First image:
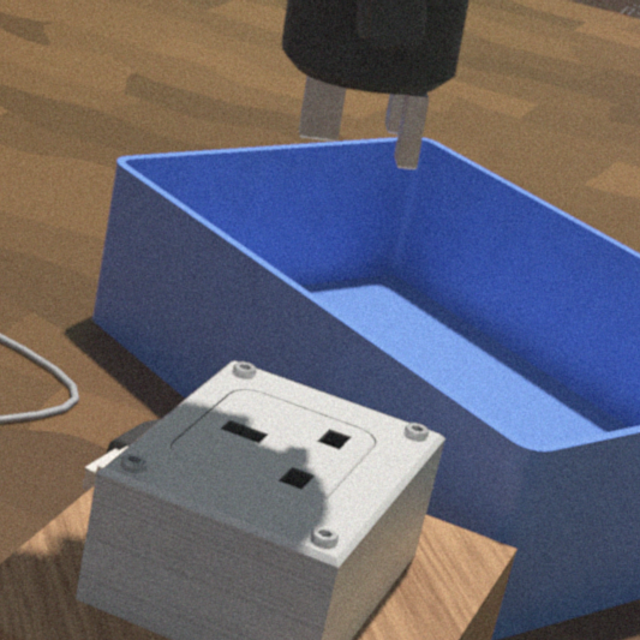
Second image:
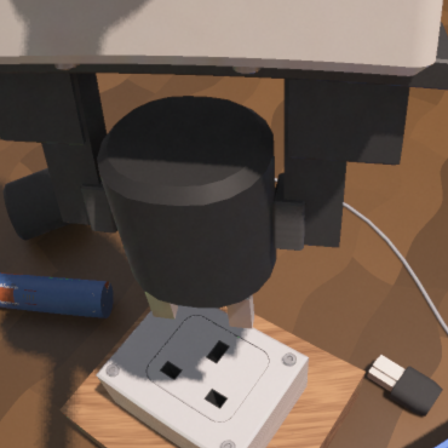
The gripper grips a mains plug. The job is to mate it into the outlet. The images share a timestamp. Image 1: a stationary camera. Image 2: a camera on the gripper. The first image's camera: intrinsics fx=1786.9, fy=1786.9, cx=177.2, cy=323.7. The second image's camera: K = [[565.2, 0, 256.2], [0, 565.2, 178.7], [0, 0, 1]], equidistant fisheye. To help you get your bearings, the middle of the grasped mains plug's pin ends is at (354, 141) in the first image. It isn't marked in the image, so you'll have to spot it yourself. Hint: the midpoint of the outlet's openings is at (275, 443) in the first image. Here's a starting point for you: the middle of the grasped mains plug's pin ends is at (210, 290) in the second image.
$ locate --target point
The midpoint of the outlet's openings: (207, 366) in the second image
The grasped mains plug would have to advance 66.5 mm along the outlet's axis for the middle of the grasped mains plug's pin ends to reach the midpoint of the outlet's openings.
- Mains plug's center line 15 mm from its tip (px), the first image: (365, 71)
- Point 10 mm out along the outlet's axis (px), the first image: (284, 402)
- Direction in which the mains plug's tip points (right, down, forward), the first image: [-0.12, 0.90, 0.41]
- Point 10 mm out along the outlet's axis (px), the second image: (203, 355)
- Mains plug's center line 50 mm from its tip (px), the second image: (187, 163)
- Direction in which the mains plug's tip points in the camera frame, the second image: [0.04, 0.71, 0.70]
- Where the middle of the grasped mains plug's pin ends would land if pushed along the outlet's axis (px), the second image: (231, 379)
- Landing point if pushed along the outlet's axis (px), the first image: (293, 423)
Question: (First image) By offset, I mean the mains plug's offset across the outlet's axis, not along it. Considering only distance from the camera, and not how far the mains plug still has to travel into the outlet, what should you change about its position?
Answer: Move it closer to the camera
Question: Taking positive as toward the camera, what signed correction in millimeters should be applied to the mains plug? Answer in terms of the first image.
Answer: +10.9 mm
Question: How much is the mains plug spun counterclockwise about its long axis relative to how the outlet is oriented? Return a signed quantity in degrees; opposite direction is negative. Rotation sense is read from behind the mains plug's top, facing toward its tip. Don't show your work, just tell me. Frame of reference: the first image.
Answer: 25
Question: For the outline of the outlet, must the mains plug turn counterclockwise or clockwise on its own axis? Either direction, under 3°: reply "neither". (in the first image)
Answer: Clockwise
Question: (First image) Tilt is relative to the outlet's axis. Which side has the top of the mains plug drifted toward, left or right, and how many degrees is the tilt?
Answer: Left, 3°
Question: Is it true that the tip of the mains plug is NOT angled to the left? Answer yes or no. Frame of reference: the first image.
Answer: yes
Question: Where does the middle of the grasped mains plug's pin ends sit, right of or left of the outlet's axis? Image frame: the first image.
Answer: Right
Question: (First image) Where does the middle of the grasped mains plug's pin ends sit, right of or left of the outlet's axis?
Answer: Right
